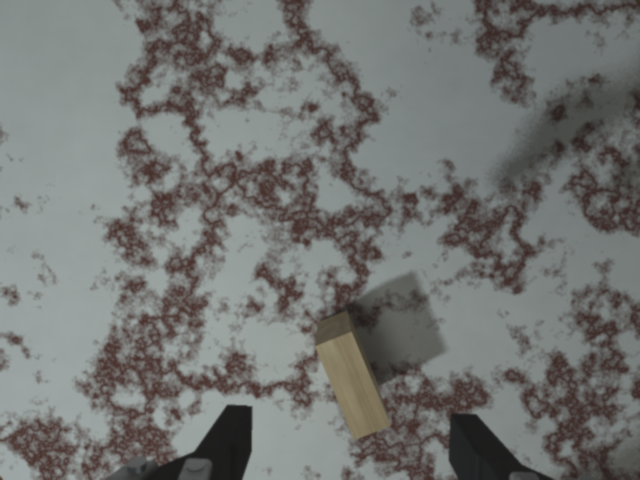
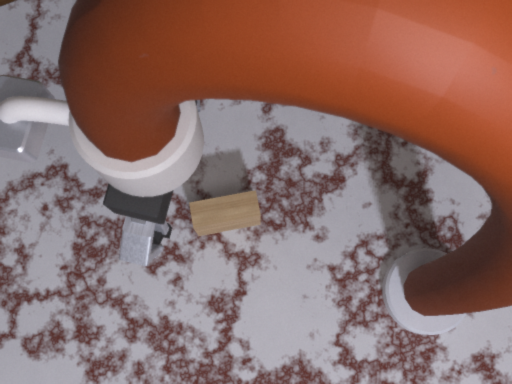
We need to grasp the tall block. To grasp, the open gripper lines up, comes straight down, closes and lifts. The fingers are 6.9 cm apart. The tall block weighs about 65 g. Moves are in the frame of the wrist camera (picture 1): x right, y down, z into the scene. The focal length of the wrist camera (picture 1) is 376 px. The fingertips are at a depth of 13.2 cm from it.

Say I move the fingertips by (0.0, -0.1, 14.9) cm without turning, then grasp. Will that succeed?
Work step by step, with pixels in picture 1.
Open fingertips: (287, 327) and (380, 330)
Their height above the table: 2.8 cm
Way in: clear.
The fingers overlap it by 3.3 cm from their tips.
Width at the pads: 3.0 cm
Once gripped, the pads press on it about 15° from head-on.
Weight: about 65 g
Center of mass: (350, 368), 3.1 cm horizontally from the middle of where it's gripped
The pads can hold that.
Answer: Yes

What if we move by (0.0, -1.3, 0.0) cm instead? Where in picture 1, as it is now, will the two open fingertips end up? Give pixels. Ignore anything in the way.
(252, 391) and (449, 398)
